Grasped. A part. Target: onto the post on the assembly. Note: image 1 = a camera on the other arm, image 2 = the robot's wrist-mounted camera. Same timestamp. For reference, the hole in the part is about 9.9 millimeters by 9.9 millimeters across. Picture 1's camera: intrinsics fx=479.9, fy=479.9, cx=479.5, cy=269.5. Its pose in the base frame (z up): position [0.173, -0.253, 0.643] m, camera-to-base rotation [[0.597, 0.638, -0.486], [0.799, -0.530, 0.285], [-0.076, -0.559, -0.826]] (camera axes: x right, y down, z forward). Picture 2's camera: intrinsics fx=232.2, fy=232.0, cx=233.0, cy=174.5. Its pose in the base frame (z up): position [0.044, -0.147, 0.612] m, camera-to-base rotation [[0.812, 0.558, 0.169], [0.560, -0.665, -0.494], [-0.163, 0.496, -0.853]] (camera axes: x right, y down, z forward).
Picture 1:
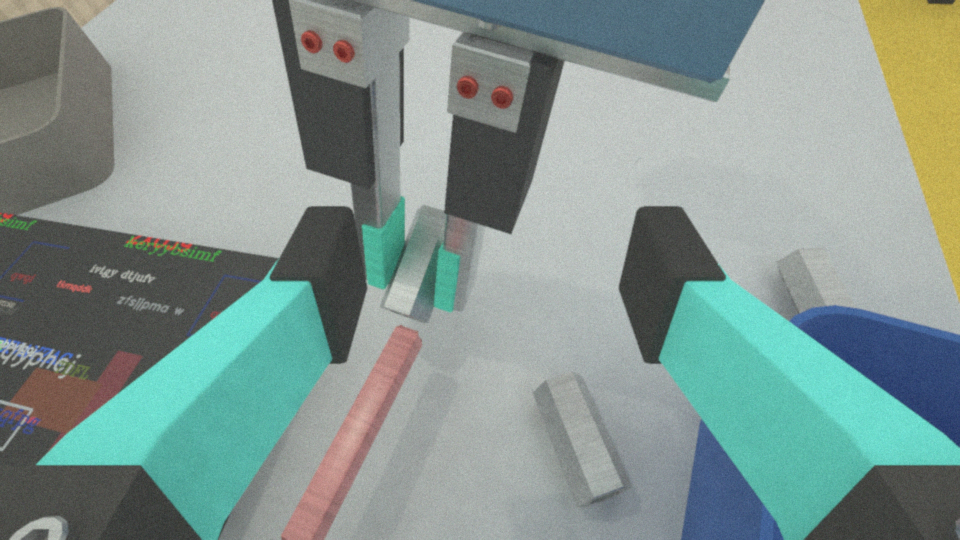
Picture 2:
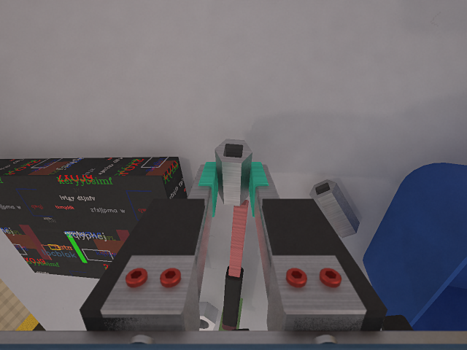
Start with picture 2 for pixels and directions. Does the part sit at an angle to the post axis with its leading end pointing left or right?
Right
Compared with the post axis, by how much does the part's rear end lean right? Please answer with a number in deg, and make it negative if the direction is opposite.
-2
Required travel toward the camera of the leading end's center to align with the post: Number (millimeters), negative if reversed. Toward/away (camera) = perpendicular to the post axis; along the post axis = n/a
0.4
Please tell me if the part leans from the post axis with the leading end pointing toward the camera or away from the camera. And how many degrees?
Away, 20°
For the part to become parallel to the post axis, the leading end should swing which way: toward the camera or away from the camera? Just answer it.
Toward
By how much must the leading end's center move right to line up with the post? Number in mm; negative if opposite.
6.0
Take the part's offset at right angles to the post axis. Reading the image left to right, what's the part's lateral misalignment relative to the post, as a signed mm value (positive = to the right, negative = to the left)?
-6.0 mm
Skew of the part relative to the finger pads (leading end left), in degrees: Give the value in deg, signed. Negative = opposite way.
0
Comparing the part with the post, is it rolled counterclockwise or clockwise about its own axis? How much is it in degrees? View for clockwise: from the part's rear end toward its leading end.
Counterclockwise, 4°
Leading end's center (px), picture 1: [403, 315]
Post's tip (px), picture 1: [411, 332]
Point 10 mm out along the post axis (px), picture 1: [422, 309]
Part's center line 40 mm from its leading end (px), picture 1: [439, 219]
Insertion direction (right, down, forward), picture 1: [-0.38, 0.78, -0.50]
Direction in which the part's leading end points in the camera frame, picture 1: [-0.33, 0.93, -0.18]
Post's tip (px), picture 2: [241, 201]
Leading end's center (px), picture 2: [233, 194]
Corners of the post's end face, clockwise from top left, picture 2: [236, 197], [247, 199], [246, 206], [235, 204]
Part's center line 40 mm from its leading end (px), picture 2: [233, 152]
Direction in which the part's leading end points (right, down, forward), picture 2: [0.00, 0.64, 0.77]
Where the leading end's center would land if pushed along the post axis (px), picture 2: [233, 200]
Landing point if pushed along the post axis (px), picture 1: [397, 326]
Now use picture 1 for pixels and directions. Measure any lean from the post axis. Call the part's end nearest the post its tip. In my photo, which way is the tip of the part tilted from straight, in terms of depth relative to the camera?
Away from the camera
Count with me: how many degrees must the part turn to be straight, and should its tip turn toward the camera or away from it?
19 degrees, toward the camera.
